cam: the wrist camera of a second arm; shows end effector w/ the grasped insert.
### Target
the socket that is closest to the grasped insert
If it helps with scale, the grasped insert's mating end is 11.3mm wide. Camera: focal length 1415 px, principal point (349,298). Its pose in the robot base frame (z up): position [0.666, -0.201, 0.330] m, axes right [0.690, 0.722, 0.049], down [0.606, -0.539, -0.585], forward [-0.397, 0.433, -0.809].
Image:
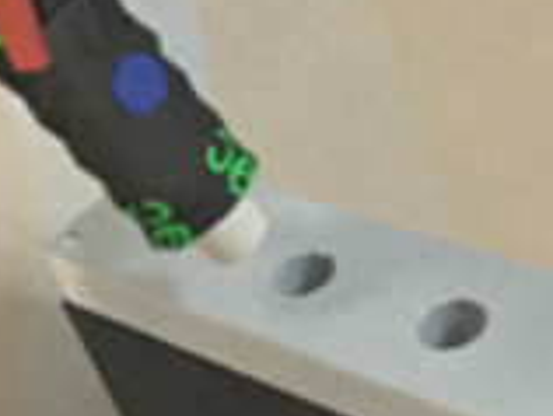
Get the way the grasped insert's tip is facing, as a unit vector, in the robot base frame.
[0.54, 0.28, -0.79]
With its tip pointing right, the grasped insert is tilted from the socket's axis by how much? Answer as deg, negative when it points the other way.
17.2
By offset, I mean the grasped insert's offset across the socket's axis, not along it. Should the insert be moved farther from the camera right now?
Yes
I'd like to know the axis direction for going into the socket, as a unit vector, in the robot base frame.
[0.39, 0.05, -0.92]
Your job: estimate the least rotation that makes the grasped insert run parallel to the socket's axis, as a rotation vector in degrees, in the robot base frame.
[-13, 11, -5]
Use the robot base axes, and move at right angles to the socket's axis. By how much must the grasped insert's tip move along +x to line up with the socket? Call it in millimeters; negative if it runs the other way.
-1
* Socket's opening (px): (302,273)
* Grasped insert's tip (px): (239,241)
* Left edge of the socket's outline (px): (270,286)
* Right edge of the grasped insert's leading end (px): (265,222)
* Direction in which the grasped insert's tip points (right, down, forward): [0.54, 0.64, 0.55]
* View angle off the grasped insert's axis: 61.6 degrees
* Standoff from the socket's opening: 15 mm
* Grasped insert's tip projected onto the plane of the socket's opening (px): (266,308)
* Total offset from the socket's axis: 10 mm
